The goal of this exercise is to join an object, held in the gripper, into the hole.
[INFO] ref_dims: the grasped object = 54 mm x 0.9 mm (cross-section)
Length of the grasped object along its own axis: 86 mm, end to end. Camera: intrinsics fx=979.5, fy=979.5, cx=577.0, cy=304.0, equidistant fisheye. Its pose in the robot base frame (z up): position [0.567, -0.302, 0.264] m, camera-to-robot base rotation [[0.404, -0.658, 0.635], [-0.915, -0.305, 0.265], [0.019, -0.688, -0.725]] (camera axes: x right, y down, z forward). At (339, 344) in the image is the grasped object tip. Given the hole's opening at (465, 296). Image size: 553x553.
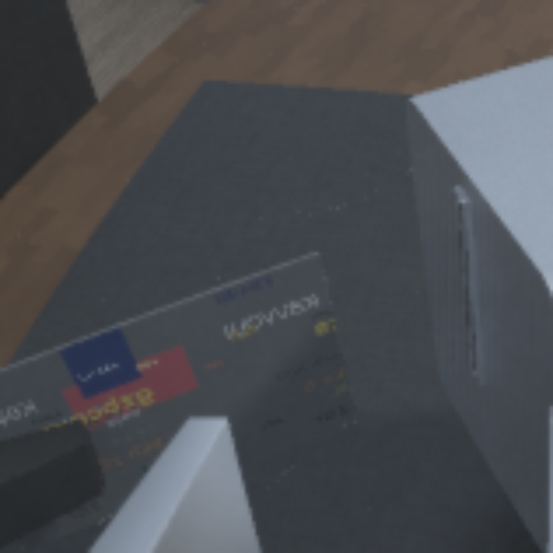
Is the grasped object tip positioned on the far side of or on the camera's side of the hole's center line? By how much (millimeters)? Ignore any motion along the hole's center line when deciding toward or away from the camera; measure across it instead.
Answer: Unclear from this view: somewhere between 9.0 mm to the camera's side and 5.0 mm to the far side. I'd look again from closer, or from another side.
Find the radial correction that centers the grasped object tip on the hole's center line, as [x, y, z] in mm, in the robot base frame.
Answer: [0.0, 0.1, 0.0]
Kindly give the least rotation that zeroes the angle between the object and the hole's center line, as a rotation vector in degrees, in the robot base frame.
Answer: [0, 0, 0]
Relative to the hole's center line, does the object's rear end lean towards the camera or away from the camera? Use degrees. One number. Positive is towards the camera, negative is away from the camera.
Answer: 0
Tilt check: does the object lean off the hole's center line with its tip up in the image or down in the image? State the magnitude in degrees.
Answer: 0°
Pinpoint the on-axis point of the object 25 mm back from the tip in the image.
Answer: (231, 384)
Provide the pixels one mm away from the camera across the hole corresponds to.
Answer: 1.1
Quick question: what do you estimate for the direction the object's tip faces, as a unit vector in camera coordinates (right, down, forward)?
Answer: [0.87, -0.34, 0.35]
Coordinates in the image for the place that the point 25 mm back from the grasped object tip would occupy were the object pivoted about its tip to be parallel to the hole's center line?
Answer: (231, 385)
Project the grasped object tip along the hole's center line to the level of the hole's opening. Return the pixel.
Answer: (465, 296)
